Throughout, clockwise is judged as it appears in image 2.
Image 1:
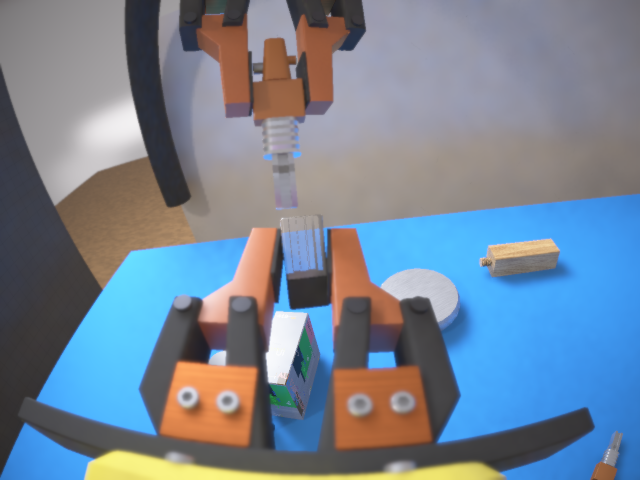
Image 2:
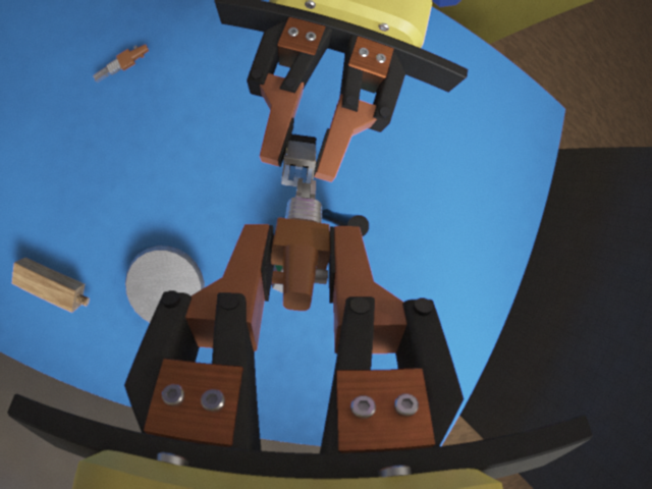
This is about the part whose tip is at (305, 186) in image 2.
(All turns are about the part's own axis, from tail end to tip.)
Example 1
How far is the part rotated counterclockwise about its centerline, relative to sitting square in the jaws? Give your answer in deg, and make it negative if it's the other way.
-7.5
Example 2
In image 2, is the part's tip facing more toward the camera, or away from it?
away
